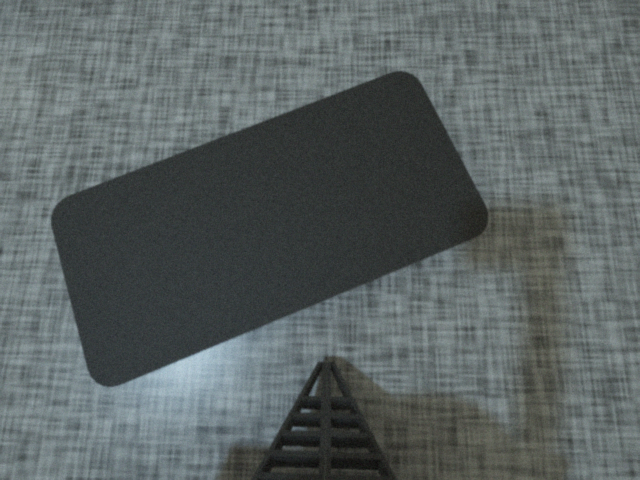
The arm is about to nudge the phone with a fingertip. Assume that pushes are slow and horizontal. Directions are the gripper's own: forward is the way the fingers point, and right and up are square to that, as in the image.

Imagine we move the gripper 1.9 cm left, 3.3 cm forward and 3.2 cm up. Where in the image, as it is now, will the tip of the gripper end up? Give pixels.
[280, 244]

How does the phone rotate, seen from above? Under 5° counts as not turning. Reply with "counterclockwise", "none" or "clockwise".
none

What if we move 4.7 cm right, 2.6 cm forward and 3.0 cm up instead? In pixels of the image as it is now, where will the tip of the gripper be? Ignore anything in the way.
[448, 261]
